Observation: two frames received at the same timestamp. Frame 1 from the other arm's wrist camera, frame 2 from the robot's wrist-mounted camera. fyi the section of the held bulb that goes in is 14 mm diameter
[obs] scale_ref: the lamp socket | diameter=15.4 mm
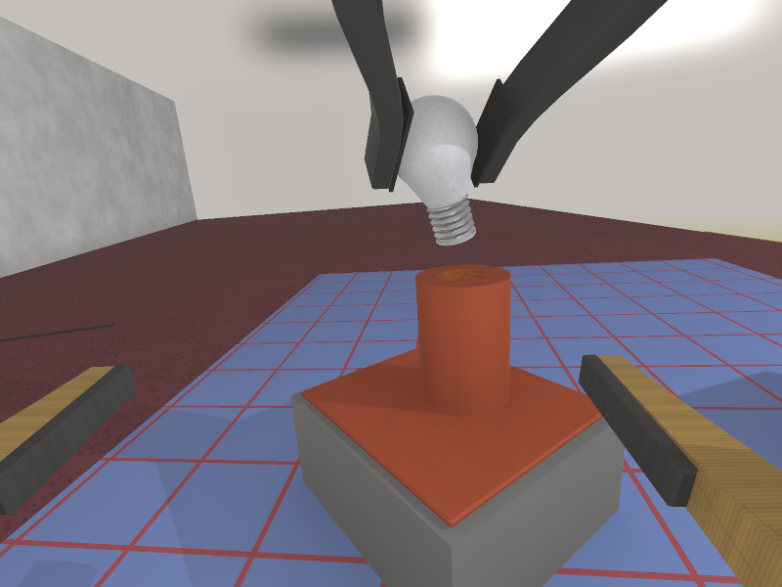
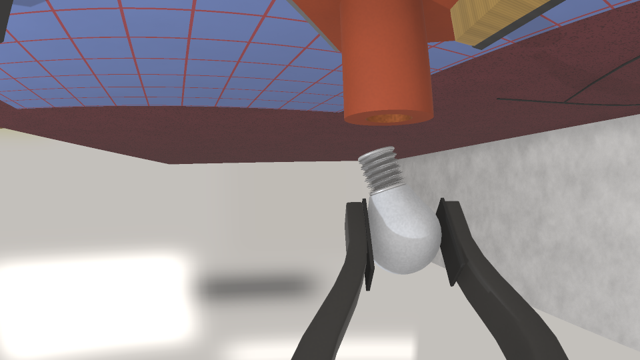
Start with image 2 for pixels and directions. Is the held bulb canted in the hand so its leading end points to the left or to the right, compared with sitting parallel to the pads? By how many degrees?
left, 18°
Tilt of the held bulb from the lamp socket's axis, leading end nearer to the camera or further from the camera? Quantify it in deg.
further, 3°
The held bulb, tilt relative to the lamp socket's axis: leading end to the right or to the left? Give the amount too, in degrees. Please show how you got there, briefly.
Leading end at [375, 152]
30 mm back along its center line: [402, 234]
If it were straight, that would be at [377, 238]
The difference has a component of 25.0 px to the right
At about 2.85 px/mm, that's 25.0 / 2.85 = 8.8 mm
Its back end leans asin(8.8 / 30) = 17° that way, so its leading end points to the left
=> left, 17°
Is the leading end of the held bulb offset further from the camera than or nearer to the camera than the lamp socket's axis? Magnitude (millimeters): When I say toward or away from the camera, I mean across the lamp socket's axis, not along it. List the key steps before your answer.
Image 2: leading end at [375, 152], lamp socket at [389, 118]
Image 1: leading end at [456, 237], lamp socket at [462, 274]
Let g be the gap along the axis, d the offset away from image 2's camera, and s the offset to the right in image 2
s ≈ -5.0 mm
In image 2 it looks 11.7 mm out along the axis: 0.98 g + 0.17 d = 11.7
In image 1 it looks -1.8 mm across the axis (right is positive): -0.58 d - 0.81 s = -1.8
Solving: g = 10.2 mm, d = 10.1 mm
=> further, 10.1 mm
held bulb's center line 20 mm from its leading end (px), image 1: [440, 178]
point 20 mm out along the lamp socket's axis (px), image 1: [460, 209]
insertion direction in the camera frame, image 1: [0.07, 0.96, 0.27]
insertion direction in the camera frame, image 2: [-0.02, -1.00, 0.02]
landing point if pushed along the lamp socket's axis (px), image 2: [374, 124]
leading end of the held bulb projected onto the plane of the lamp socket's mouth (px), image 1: [456, 267]
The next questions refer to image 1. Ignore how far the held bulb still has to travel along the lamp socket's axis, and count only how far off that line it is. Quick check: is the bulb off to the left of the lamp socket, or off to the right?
It's off to the left.
